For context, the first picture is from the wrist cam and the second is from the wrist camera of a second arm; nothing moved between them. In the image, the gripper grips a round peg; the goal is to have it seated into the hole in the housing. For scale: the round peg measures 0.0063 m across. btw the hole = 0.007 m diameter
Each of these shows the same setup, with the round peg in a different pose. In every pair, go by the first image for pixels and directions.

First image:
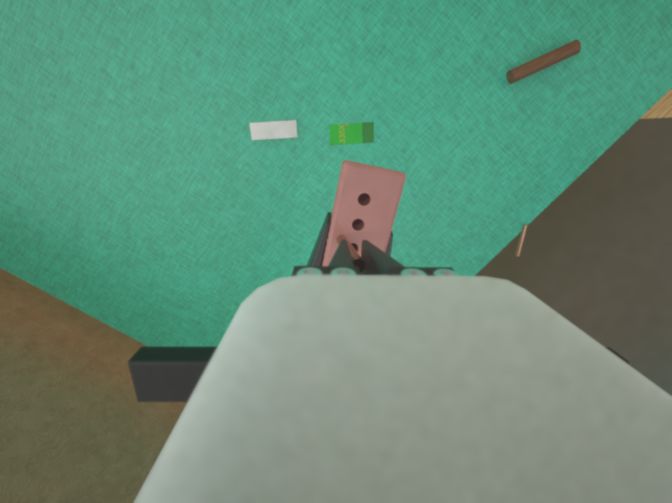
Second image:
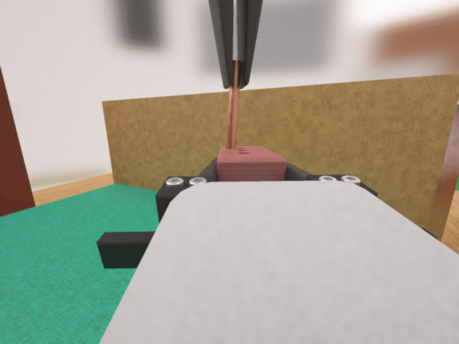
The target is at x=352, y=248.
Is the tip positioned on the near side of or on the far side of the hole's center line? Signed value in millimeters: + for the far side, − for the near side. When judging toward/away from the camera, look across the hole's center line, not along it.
-7.2

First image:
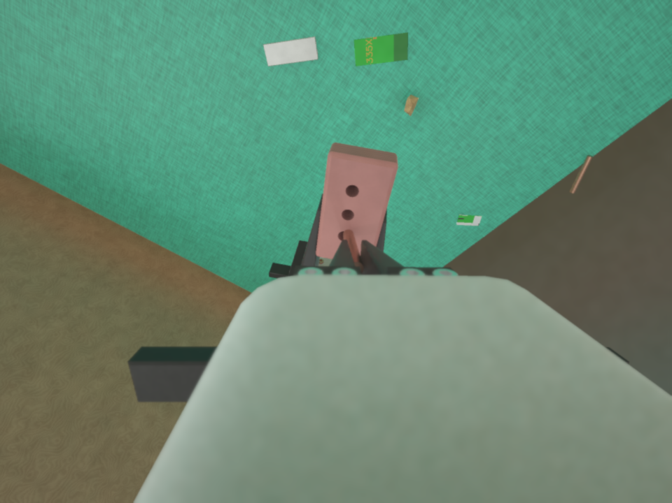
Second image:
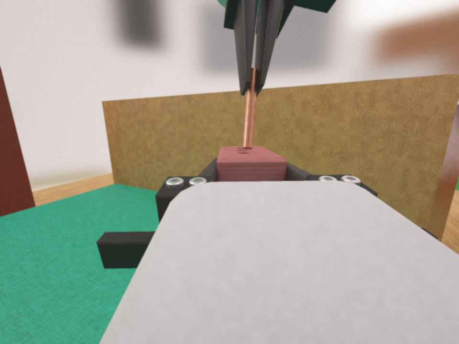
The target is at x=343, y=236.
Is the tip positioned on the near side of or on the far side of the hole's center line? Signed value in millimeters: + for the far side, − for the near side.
-3.4
